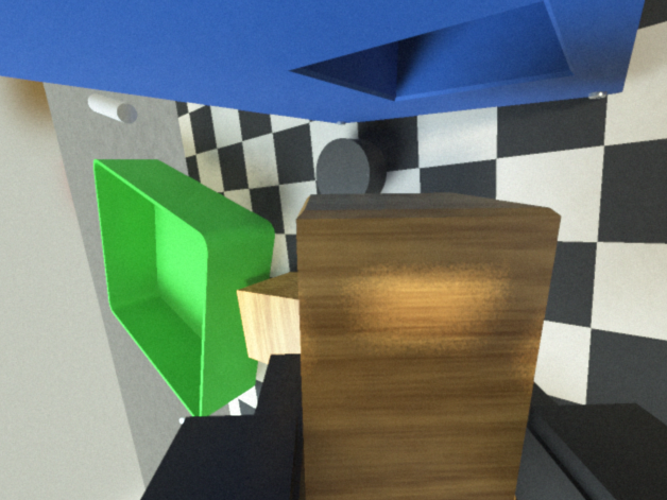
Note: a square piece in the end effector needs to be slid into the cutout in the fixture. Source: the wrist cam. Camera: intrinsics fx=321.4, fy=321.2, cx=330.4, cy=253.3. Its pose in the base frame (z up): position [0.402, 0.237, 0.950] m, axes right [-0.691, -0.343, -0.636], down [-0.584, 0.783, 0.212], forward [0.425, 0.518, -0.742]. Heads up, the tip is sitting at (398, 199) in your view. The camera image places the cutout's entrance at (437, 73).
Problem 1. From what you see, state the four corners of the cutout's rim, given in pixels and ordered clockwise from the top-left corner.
(294, 70), (540, 4), (569, 75), (396, 100)
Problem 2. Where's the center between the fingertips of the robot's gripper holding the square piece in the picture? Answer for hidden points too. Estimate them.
(384, 373)
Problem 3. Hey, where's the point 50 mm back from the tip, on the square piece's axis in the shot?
(390, 399)
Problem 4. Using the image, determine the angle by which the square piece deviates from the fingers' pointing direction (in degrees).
90°
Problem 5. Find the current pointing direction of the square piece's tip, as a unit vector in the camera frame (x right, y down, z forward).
[-0.01, -0.97, -0.24]
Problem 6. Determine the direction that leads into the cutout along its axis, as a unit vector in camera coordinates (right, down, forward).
[-0.01, -0.96, -0.27]
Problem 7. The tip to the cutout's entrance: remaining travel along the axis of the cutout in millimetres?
26.6 mm
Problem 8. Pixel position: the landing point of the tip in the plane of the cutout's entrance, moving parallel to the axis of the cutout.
(405, 59)
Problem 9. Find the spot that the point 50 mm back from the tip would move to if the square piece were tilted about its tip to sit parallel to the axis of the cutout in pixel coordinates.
(389, 396)
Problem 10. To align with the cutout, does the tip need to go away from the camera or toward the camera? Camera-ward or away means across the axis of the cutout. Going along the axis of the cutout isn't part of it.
Away
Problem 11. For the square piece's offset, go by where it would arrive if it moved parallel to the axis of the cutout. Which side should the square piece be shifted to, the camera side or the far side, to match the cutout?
The far side, 11.7 mm.
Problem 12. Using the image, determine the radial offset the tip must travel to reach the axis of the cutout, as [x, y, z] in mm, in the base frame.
[-0.9, -0.5, -13.4]
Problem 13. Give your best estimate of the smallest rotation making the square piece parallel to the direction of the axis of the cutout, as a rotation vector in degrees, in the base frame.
[-1, -1, -1]
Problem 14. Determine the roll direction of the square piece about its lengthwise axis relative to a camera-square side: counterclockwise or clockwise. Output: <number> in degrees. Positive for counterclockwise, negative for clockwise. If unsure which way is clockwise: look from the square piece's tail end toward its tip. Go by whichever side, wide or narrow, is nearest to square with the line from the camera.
-14
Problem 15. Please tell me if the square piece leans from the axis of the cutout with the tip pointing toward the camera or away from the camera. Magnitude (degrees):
Away, 1°
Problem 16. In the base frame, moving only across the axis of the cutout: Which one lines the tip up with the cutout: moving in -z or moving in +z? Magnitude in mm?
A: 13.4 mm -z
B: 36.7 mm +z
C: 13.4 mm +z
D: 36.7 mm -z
A
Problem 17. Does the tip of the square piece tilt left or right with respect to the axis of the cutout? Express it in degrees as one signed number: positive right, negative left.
0
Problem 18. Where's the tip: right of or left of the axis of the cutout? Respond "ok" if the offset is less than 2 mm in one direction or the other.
Left
